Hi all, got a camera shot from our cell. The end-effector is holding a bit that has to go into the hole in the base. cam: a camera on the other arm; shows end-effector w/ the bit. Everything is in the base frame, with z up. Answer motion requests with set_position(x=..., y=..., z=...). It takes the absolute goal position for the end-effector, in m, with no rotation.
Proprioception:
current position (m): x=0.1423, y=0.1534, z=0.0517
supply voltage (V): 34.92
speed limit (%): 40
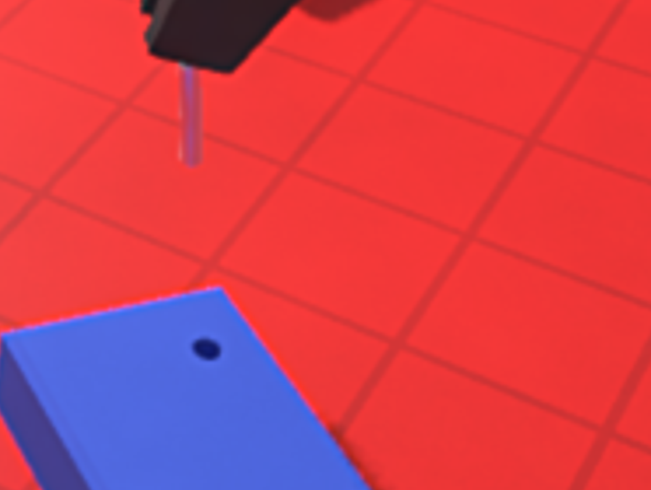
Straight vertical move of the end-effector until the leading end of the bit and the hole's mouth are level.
set_position(x=0.1423, y=0.1534, z=0.0426)
